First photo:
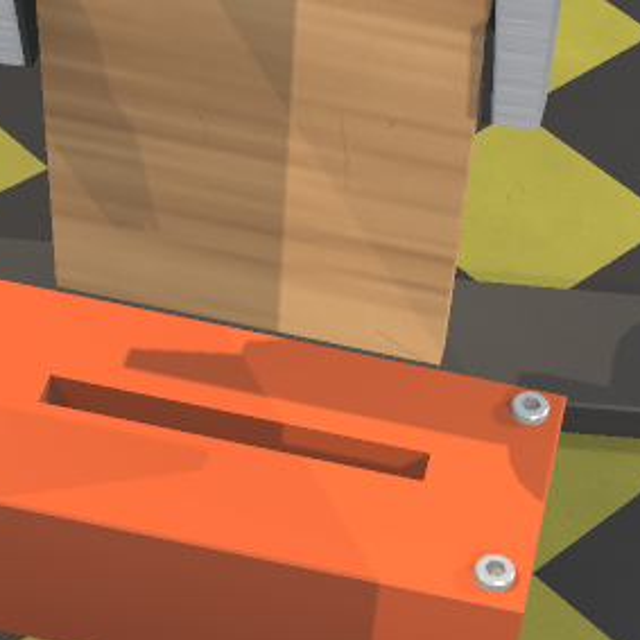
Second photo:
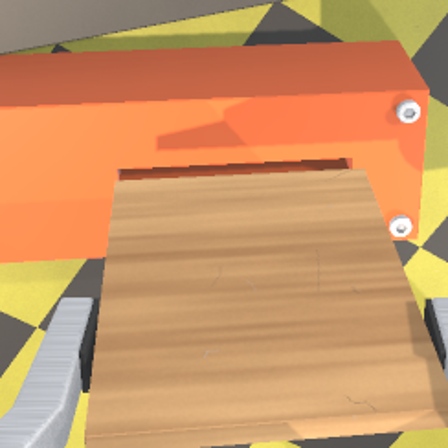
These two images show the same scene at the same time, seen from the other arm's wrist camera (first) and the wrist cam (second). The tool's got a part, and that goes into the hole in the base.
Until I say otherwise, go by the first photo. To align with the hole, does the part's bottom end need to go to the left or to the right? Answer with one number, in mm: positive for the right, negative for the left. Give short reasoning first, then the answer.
Leading end at [251, 317], hole at [235, 427]
Gap along the axis ≈ 16.7 mm
Pushed straight in, it lands at [248, 392]
Its miss has a component of 12.3 px to the right
Scale that way ≈ 6.36 px/mm
Offset = 12.3 / 6.36 = 1.9 mm
So: -1.9

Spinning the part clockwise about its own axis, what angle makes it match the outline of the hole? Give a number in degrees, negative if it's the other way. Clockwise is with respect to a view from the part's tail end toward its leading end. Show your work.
Across its leading end, its midline runs from [60, 277] to [442, 356]
Matched to the hole, that would run from [60, 277] to [442, 356]
So it's rolled about 0°
So: 0

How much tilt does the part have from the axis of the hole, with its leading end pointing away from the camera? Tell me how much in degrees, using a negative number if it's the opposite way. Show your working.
If it were straight, the part would be seen about 46° from end-on
It's seen about 46° from end-on
Its tail end leans 46 - 46 = 0°
So: 0

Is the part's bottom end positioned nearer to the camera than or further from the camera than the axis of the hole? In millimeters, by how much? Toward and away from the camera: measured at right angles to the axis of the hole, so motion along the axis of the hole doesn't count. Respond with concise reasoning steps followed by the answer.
The first photo: leading end at [251, 317], hole at [235, 427]
The second photo: leading end at [241, 181], hole at [236, 173]
Let g be the gap along the axis, d the offset away from the first photo's camera, and s the offset to the right in the first photo
s ≈ 1.9 mm
In the first photo it looks 17.0 mm out along the axis: 0.67 g + 0.74 d = 17.0
In the second photo it looks 2.1 mm out along the axis: 0.53 g - 0.84 d - 0.11 s = 2.1
Solving: g = 16.7 mm, d = 7.8 mm
So: Further, 7.8 mm
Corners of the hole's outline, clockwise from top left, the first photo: [50, 374], [430, 453], [423, 481], [38, 401]
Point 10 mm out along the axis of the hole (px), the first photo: [236, 383]
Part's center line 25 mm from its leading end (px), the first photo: [255, 191]
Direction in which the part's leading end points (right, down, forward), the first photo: [-0.12, 0.62, 0.77]
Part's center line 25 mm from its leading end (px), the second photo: [249, 245]
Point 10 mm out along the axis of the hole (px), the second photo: [239, 194]
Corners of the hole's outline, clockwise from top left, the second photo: [116, 169], [352, 157], [352, 177], [118, 189]
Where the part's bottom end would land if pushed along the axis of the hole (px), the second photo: [236, 146]

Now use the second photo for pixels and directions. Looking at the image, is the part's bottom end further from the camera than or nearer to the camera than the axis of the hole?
Nearer
